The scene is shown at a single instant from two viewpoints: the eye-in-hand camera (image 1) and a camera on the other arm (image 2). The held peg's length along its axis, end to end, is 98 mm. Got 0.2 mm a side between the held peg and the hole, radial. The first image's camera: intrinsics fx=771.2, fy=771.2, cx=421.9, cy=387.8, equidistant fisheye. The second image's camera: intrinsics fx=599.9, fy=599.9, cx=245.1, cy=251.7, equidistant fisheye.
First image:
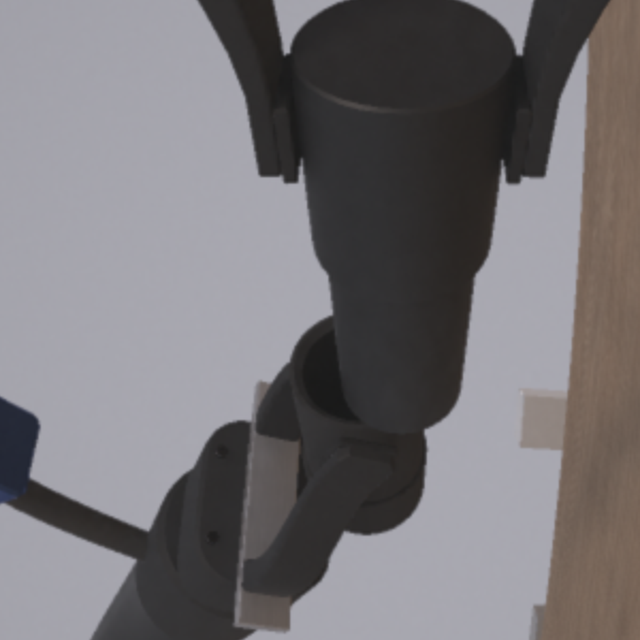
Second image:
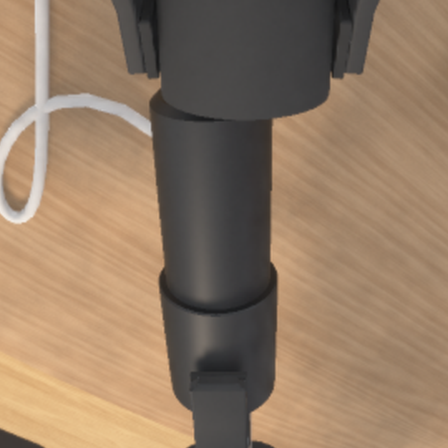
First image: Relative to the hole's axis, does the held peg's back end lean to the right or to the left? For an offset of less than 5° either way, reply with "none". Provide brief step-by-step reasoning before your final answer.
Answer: Tip at [401, 384]
50 mm back along its center line: [401, 250]
If it were straight, that would be at [404, 252]
The difference has a component of 2.9 px to the left
At about 5.16 px/mm, that's 2.9 / 5.16 = 0.6 mm
Its back end leans asin(0.6 / 50) = 1° that way, so its tip points to the right
So: none

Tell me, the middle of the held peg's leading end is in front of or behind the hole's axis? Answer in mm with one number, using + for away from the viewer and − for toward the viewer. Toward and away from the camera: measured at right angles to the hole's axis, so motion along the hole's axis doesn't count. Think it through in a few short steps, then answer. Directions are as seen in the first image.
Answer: The first image: tip at [401, 384], hole at [358, 366]
The second image: tip at [210, 90], hole at [245, 88]
Let g be the gap along the axis, d the offset away from the first image's camera, and s the offset to the right in the first image
s ≈ 10.7 mm
In the first image it looks -5.3 mm out along the axis: 0.54 g + 0.84 d - 0.04 s = -5.3
In the second image it looks 0.6 mm out along the axis: 0.94 g + 0.01 d - 0.34 s = 0.6
Solving: g = 4.6 mm, d = -8.8 mm
So: -8.8

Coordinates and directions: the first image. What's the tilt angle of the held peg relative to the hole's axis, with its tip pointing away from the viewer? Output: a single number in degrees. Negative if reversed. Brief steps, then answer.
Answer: If it were straight, the held peg would be seen about 31° from end-on
It's seen about 32° from end-on
Its back end leans 32 - 31 = 1° away from the viewer, so its tip points toward the viewer
So: -1
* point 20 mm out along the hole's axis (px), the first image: [355, 321]
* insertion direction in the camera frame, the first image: [-0.03, 0.51, 0.86]
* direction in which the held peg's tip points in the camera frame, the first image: [-0.02, 0.52, 0.85]
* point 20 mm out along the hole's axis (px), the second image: [245, 169]
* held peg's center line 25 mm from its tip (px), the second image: [214, 183]
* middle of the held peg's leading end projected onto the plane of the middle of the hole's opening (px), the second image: [210, 72]
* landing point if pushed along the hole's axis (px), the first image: [401, 394]
